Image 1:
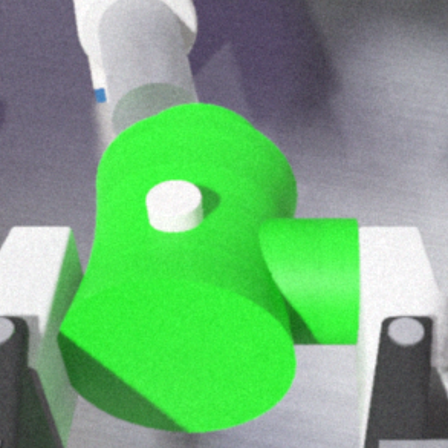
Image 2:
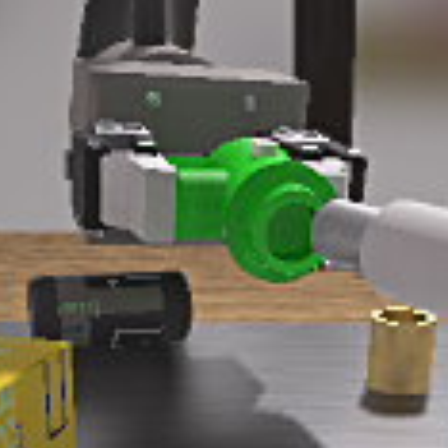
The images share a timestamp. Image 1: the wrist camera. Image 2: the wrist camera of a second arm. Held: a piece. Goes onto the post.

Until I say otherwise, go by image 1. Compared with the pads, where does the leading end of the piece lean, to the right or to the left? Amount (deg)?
0 deg

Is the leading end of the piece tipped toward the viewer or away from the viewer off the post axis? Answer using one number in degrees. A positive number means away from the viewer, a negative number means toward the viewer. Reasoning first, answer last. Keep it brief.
If it were straight, the piece would be seen about 43° from end-on
It's seen about 38° from end-on
Its rear end leans 43 - 38 = 5° toward the viewer, so its leading end points away from the viewer
=> +5

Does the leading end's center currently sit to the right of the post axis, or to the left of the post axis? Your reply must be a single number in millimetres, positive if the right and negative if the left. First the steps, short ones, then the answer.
Leading end at [202, 158], post at [156, 119]
Gap along the axis ≈ 10.0 mm
Pushed straight on, it lands at [193, 122]
Its miss has a component of 35.5 px to the right
Scale that way ≈ 5.39 px/mm
Offset = 35.5 / 5.39 = 6.6 mm
=> +6.6

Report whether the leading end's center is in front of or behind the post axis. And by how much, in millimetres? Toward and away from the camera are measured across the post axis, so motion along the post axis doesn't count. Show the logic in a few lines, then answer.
Image 1: leading end at [202, 158], post at [156, 119]
Image 2: leading end at [294, 233], post at [335, 230]
Let g be the gap along the axis, d the offset away from image 1's camera, and s the offset to the right in image 1
s ≈ 6.6 mm
In image 1 it looks 8.1 mm out along the axis: 0.64 g + 0.77 d - 0.02 s = 8.1
In image 2 it looks 3.7 mm across the axis (down is positive): 0.98 d + 0.2 s = 3.7
Solving: g = 9.9 mm, d = 2.4 mm
=> behind, 2.4 mm

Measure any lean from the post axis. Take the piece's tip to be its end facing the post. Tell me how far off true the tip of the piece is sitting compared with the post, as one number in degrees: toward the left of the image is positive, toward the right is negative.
-13°

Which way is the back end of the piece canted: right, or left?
It's canted left.
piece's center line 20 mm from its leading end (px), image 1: [193, 233]
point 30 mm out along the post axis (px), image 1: [180, 236]
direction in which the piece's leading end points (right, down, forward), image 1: [0.00, -0.74, 0.68]
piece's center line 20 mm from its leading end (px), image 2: [273, 215]
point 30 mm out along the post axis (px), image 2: [278, 213]
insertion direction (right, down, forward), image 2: [0.51, 0.32, -0.80]
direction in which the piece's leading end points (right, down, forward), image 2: [0.30, 0.42, -0.86]
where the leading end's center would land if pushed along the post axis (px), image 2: [313, 239]

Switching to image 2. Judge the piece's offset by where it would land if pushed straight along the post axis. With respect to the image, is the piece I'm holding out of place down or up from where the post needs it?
down

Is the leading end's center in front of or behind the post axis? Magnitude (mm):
in front, 5.9 mm

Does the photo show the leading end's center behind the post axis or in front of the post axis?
in front
